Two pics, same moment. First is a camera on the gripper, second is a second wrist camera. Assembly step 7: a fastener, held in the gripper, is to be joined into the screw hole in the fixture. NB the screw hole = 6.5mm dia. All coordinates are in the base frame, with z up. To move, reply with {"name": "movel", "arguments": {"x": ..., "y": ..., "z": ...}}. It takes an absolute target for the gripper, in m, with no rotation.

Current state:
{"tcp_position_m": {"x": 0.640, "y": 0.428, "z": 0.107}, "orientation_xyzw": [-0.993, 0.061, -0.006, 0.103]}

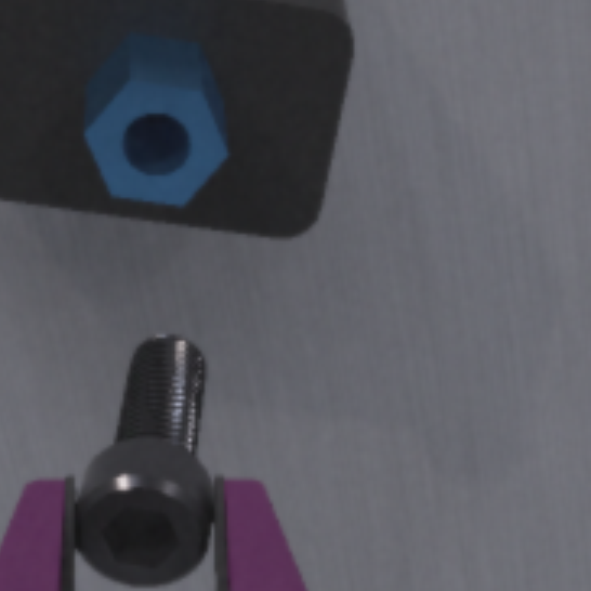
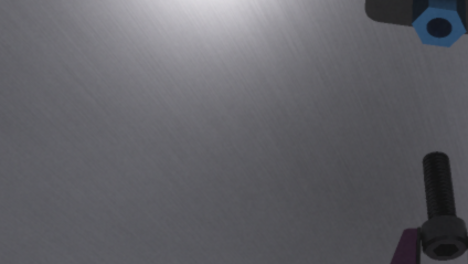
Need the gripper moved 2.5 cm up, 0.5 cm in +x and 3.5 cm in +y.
{"name": "movel", "arguments": {"x": 0.645, "y": 0.463, "z": 0.132}}

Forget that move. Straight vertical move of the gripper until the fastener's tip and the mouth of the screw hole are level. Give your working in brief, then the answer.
Now at {"x": 0.640, "y": 0.428, "z": 0.107}
Move by {"x": 0.000, "y": 0.000, "z": -0.042}
x: 0.640 + 0.000 = 0.640
y: 0.428 + 0.000 = 0.428
z: 0.107 - 0.042 = 0.065
So: {"name": "movel", "arguments": {"x": 0.640, "y": 0.428, "z": 0.065}}
